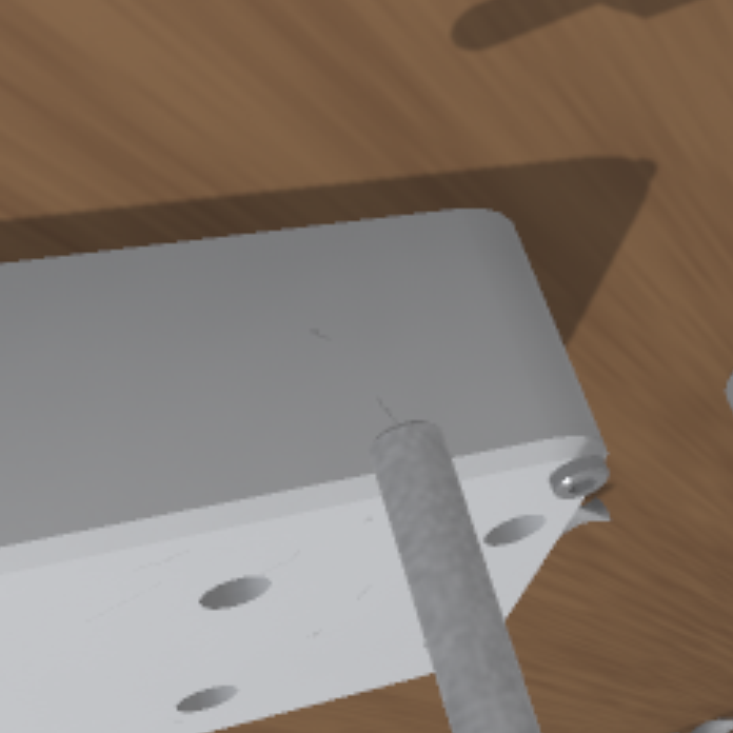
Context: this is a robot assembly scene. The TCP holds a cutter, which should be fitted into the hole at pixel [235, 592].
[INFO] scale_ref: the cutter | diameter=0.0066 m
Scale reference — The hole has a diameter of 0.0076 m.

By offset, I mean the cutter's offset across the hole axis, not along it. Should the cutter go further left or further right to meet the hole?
left
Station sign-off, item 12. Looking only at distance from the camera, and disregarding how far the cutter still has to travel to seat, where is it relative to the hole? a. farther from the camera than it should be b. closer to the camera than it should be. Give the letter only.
b
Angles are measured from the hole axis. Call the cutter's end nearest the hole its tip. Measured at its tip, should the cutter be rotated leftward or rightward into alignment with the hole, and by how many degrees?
Leftward, 2°
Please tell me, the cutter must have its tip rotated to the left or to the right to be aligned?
To the left.
